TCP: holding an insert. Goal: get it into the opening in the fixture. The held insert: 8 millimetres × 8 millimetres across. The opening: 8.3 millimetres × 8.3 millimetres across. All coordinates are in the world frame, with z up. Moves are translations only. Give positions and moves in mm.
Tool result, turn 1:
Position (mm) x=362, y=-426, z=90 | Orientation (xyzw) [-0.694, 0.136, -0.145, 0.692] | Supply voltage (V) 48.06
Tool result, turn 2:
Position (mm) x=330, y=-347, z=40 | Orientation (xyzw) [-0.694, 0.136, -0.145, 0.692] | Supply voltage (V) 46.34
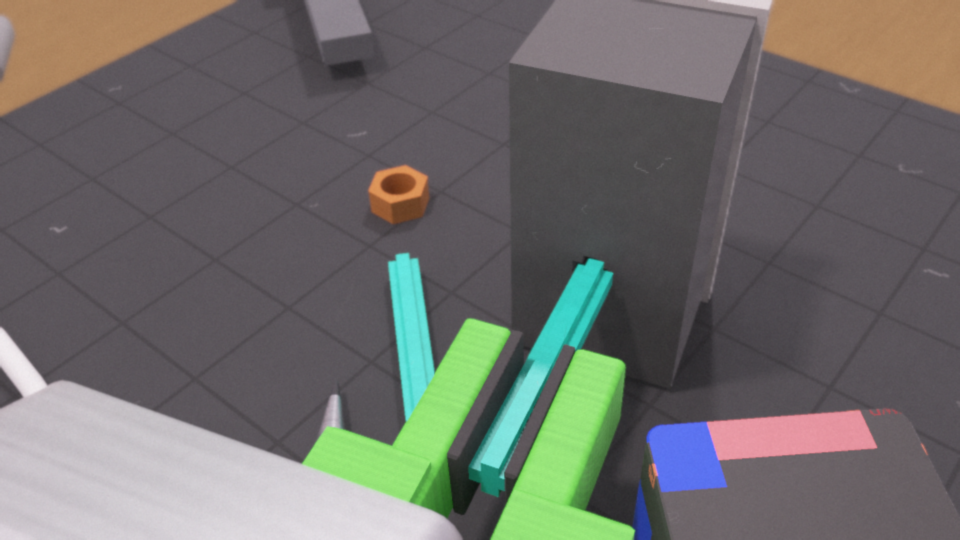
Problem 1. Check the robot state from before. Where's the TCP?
x=330, y=-347, z=40

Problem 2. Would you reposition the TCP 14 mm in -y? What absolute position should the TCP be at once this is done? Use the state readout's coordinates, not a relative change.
x=330, y=-361, z=40
